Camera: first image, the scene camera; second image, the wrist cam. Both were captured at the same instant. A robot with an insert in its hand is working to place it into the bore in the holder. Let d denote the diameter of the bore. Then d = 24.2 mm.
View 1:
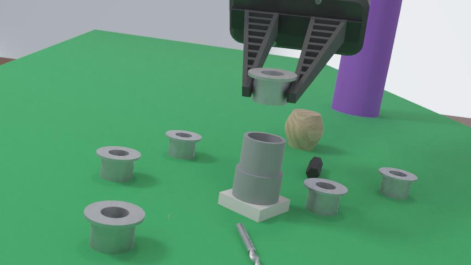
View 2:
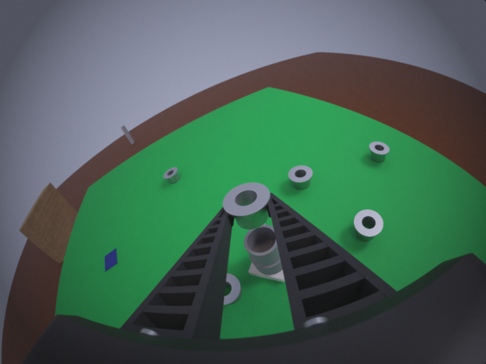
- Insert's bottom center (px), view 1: [269, 100]
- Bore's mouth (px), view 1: [265, 137]
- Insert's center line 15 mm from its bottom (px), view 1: [272, 78]
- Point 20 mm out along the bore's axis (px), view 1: [269, 109]
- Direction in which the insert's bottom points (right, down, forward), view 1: [-0.08, 0.94, 0.32]
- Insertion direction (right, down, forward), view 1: [-0.15, 0.96, 0.24]
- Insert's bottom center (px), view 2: [252, 216]
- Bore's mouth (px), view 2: [261, 239]
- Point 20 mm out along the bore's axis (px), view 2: [255, 226]
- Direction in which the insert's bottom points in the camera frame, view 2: [0.27, 0.78, 0.56]
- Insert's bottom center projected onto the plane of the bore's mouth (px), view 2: [260, 234]
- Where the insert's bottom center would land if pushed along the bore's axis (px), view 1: [263, 138]

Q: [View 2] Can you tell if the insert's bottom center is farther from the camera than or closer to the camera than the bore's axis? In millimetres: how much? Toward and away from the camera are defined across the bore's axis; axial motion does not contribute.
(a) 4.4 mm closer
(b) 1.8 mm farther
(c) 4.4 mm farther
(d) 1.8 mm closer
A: c

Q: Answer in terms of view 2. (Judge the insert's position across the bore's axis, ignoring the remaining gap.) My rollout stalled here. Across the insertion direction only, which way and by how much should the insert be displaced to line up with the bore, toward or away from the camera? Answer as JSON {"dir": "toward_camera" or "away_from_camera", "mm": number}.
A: {"dir": "toward_camera", "mm": 4.4}

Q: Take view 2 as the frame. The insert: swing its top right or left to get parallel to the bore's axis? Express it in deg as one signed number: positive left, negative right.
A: 4

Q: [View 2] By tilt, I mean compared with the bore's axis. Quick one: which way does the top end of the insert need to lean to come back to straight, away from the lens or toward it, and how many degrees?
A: Toward the lens, 5°
